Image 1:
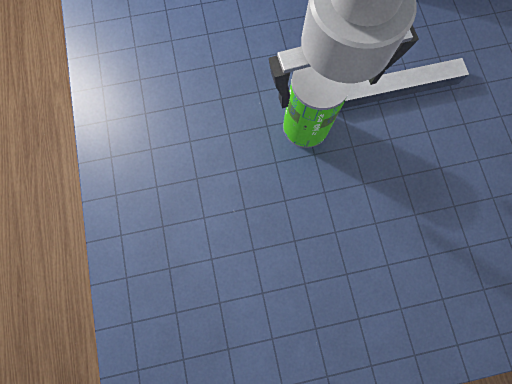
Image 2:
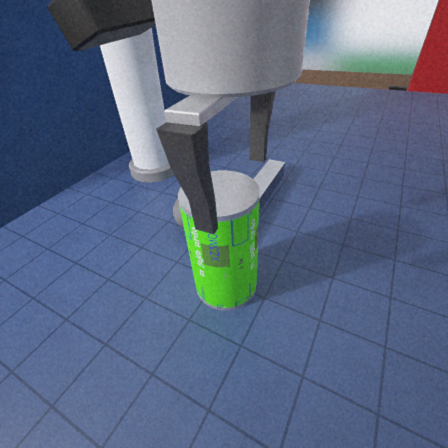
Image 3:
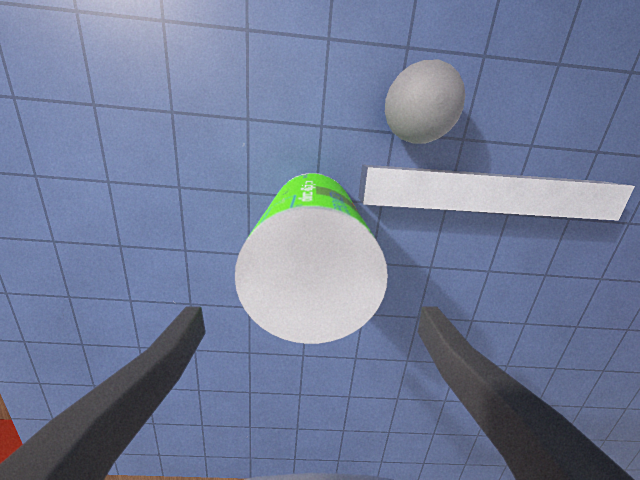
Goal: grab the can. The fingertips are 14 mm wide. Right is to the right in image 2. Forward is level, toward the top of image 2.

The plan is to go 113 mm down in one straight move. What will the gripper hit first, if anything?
The can
